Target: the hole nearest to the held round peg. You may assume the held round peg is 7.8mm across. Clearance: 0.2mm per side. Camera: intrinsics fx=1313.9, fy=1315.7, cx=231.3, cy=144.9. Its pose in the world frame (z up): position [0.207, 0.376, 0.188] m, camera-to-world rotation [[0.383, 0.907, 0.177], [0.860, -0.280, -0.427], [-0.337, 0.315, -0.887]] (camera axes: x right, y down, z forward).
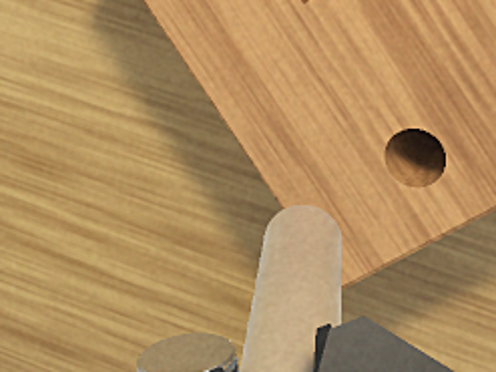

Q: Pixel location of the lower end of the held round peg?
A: [303, 241]
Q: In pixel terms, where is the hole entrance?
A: [415, 158]
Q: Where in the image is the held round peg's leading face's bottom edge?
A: [302, 278]
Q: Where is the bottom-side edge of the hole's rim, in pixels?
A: [413, 187]
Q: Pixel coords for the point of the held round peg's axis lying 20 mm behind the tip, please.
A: [295, 321]
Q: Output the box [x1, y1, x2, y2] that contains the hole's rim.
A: [384, 128, 446, 187]
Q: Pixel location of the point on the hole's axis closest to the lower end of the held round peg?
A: [320, 302]
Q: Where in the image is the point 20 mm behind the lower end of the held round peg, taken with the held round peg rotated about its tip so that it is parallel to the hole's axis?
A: [236, 330]
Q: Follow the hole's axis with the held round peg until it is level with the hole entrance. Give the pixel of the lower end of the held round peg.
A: [402, 110]
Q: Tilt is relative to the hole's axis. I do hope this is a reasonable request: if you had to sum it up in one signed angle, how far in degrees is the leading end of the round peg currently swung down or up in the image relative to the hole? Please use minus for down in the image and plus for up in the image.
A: -4°
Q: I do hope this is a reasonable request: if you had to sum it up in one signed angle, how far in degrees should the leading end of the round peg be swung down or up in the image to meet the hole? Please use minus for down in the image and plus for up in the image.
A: +4°
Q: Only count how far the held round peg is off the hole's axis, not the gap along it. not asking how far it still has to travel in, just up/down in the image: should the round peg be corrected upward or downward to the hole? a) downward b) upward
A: a
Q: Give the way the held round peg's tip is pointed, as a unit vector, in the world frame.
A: [-0.04, -0.26, -0.96]
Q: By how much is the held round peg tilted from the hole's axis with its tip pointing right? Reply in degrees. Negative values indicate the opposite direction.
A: -15
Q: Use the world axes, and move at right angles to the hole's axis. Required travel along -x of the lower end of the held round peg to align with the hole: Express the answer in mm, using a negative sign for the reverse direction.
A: -6.6
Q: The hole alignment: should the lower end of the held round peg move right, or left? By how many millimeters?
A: 1.9 mm right
